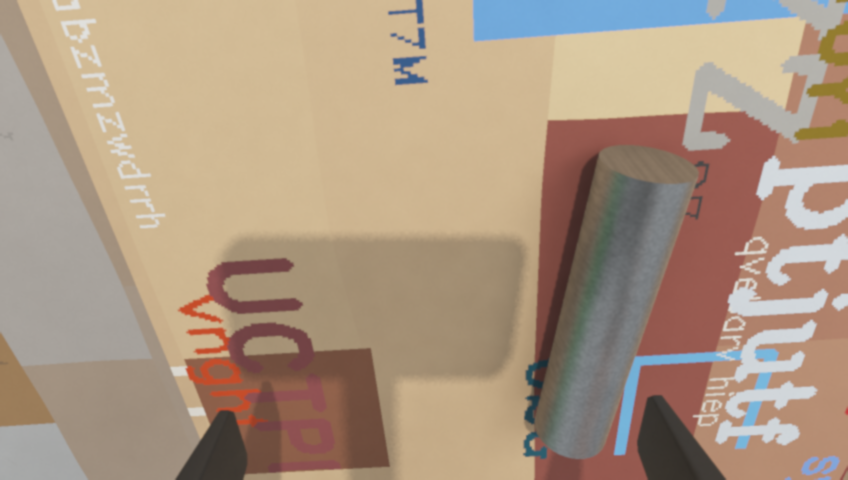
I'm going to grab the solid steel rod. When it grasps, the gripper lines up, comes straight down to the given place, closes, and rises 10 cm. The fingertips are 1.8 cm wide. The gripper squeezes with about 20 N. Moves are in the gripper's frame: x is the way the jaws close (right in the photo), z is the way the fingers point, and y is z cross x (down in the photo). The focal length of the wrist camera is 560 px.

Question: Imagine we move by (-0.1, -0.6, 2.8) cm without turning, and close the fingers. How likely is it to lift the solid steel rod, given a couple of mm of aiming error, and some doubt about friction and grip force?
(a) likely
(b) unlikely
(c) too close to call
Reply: b

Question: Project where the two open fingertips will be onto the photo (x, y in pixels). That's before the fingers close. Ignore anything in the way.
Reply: (261, 328) and (602, 315)

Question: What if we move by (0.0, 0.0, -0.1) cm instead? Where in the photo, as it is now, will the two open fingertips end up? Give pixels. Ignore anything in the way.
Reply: (239, 438) and (643, 425)

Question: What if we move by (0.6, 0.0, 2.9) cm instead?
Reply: (296, 340) and (627, 327)
